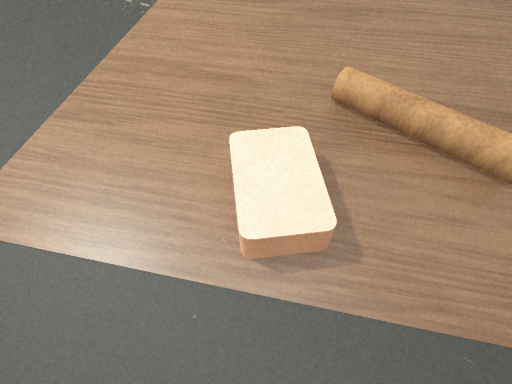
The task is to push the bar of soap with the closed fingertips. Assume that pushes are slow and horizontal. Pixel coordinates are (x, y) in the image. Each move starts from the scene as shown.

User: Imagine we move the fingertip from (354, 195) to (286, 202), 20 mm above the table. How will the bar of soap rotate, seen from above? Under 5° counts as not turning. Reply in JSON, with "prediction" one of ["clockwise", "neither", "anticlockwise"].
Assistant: {"prediction": "clockwise"}

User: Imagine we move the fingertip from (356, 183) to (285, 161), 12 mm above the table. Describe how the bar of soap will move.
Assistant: It slides, and turns counterclockwise by about 35° (seen from above).

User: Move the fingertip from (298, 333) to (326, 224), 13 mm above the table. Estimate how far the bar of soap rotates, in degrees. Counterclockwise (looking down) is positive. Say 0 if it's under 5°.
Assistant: 23

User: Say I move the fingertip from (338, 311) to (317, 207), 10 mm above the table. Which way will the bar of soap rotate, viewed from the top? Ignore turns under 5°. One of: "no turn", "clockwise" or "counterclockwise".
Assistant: counterclockwise

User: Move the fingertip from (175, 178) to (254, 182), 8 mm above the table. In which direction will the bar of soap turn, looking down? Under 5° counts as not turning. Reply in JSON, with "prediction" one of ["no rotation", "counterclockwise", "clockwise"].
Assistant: {"prediction": "clockwise"}

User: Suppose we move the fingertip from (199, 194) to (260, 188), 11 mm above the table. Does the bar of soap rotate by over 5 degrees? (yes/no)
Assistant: no

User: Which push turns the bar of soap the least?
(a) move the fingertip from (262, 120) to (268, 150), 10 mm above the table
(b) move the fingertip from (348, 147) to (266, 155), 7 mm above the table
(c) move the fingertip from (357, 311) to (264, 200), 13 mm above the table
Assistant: (a)

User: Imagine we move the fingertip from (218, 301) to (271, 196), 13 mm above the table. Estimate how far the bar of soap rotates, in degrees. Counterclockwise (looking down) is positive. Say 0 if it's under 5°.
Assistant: 0

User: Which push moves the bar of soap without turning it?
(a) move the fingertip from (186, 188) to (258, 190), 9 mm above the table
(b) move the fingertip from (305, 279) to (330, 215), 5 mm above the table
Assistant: (a)

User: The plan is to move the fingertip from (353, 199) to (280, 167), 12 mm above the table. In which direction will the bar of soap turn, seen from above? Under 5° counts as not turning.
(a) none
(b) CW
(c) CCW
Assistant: c
